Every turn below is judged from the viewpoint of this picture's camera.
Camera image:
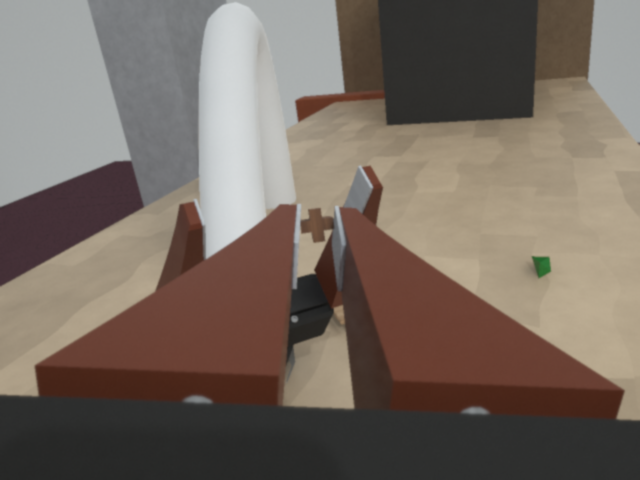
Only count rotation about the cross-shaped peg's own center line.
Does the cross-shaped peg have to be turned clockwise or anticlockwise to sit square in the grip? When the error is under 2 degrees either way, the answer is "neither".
clockwise

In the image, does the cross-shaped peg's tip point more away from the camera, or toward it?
away

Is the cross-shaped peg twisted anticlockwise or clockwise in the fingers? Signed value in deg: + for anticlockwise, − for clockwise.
11
